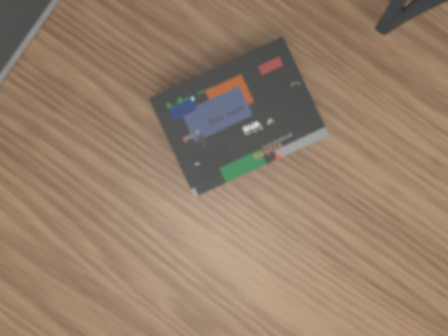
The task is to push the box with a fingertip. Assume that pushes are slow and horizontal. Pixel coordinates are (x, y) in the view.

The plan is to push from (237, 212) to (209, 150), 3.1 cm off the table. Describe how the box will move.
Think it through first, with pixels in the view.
In the view, it goes mostly up.
The center of mass is at (236, 118).
The push's line passes left of the center of mass.
Pushing up, left of the center of mass, turns it clockwise.
Answer: It slides, and turns clockwise by about 25° (seen from above).
